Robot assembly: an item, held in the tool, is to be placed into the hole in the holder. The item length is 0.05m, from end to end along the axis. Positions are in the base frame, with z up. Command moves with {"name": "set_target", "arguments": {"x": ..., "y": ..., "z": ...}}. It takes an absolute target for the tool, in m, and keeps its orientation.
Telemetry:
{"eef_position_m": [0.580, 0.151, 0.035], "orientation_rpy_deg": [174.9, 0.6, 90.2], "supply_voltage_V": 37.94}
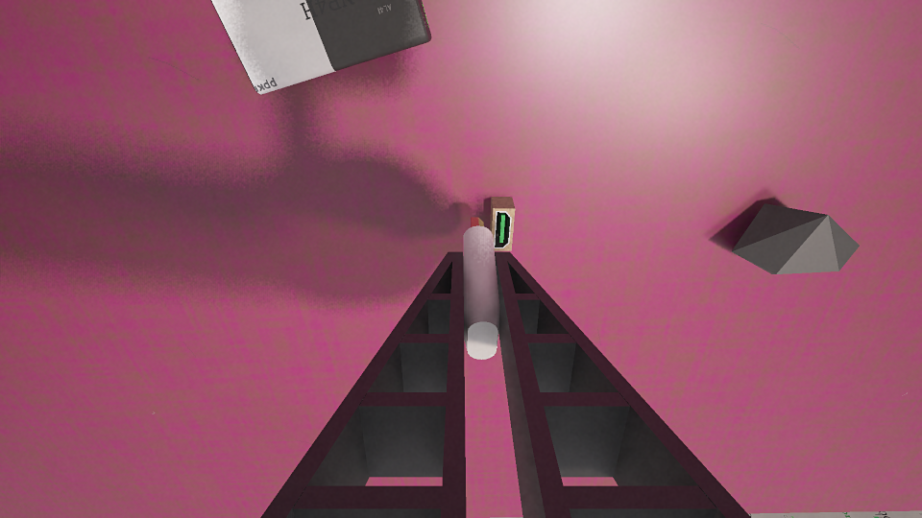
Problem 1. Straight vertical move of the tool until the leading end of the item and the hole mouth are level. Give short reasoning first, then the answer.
Now at [0.580, 0.151, 0.035]
Move by [0.000, 0.000, -0.004]
x: 0.580 + 0.000 = 0.580
y: 0.151 + 0.000 = 0.151
z: 0.035 - 0.004 = 0.031
=> {"name": "set_target", "arguments": {"x": 0.580, "y": 0.151, "z": 0.031}}
